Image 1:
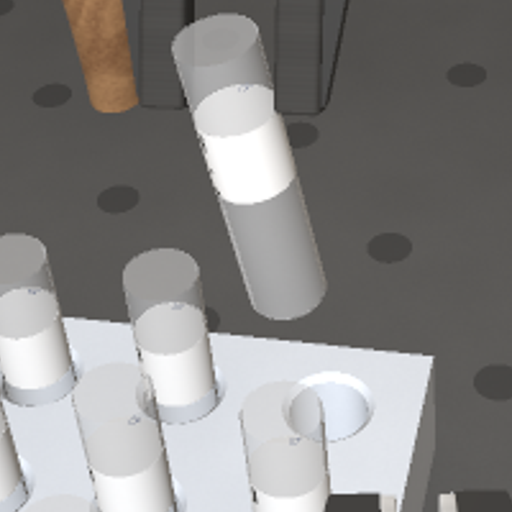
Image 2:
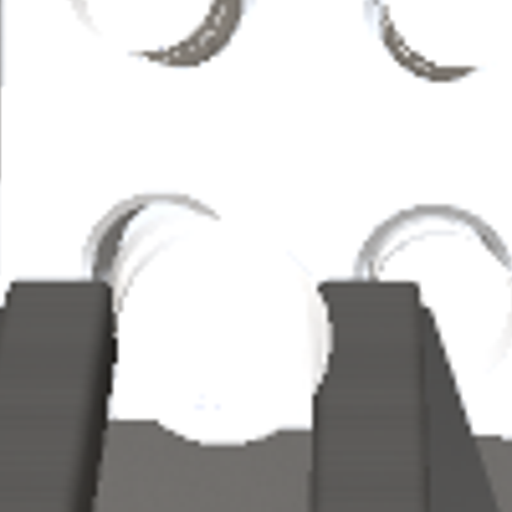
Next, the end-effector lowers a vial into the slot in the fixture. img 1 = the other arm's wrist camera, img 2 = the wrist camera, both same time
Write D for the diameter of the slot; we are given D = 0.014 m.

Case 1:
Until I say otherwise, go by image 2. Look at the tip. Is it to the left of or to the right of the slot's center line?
right
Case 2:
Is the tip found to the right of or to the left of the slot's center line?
right
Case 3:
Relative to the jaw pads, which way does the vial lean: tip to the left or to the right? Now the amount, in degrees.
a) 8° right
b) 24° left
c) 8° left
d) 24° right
c
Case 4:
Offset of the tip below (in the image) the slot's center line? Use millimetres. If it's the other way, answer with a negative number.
-0.8
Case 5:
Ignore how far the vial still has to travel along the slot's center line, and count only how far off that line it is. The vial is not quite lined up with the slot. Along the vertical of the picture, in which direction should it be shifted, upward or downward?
Downward
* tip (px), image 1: (289, 295)
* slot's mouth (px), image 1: (328, 406)
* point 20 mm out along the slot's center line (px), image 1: (321, 325)
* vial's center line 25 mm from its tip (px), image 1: (255, 179)
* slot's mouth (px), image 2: (161, 273)
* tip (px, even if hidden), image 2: (184, 286)
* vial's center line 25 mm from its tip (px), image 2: (200, 307)
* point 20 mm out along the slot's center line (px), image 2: (139, 289)
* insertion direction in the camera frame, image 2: [0.00, -0.11, 0.99]
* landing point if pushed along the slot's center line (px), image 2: (208, 265)
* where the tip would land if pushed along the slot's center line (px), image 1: (301, 407)
